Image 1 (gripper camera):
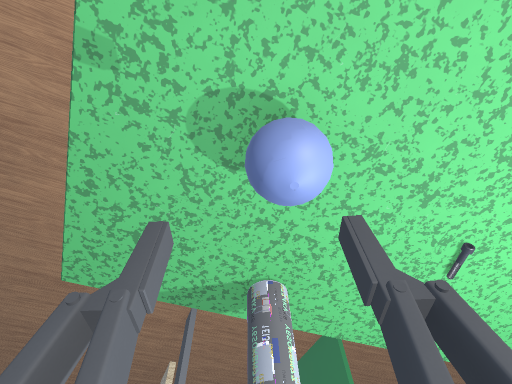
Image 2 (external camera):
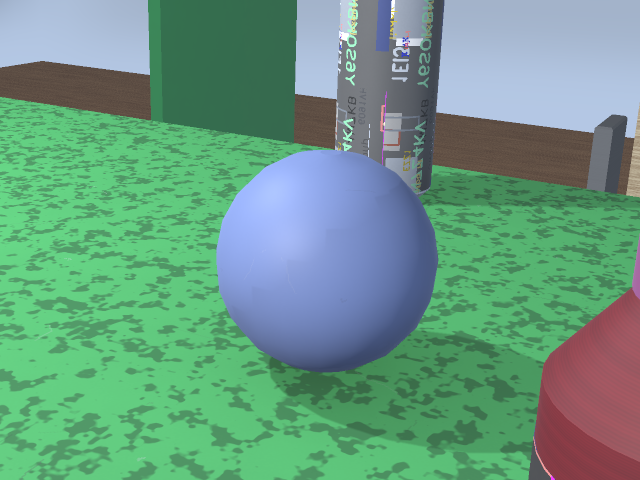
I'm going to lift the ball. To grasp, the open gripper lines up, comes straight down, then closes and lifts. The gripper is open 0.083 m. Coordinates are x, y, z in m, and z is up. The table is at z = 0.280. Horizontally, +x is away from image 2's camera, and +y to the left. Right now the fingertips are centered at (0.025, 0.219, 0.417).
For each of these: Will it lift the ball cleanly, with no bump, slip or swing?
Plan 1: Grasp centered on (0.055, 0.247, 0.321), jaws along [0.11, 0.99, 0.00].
Yes.
